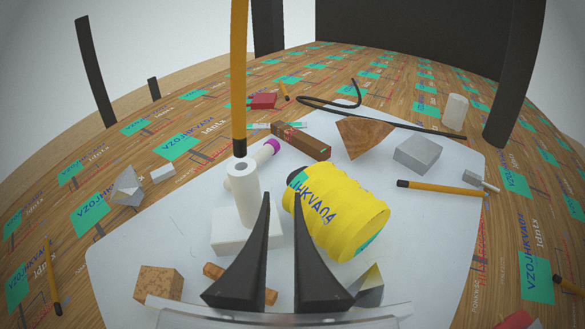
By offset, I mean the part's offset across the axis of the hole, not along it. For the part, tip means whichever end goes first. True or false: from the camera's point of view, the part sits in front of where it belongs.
True
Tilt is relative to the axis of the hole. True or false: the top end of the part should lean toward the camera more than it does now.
True
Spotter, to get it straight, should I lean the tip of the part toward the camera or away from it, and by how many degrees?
Away from the camera, 2°
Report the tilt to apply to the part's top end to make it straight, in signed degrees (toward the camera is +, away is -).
+2°
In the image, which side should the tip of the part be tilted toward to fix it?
Right
